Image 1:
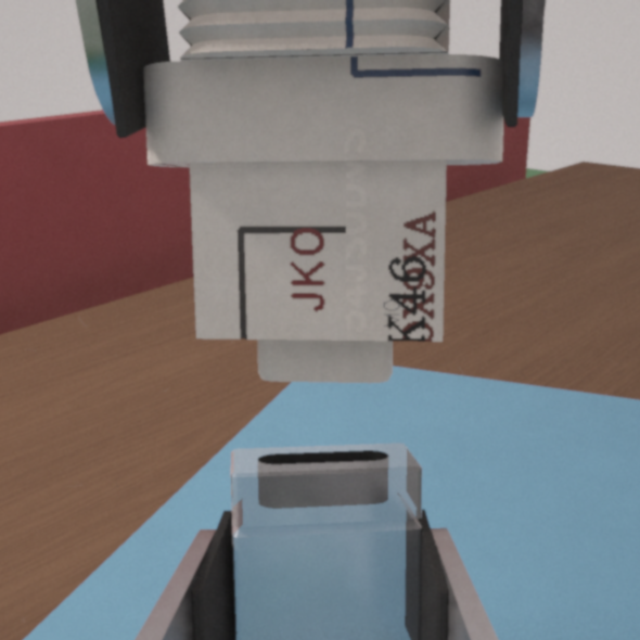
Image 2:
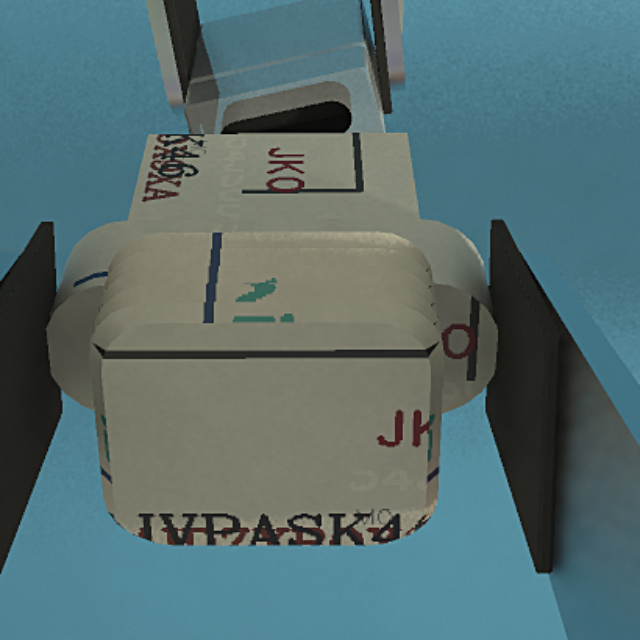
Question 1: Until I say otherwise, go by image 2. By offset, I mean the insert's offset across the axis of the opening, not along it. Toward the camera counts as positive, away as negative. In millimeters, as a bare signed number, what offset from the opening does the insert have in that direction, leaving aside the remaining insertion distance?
2
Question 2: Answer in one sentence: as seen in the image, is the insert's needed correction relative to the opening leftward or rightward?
Its needed correction is rightward.
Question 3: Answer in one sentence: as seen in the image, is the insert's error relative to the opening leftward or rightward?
Its error is leftward.
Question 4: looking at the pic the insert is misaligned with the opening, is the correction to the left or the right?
to the right
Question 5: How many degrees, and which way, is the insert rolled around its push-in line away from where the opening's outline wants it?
13.3° clockwise.
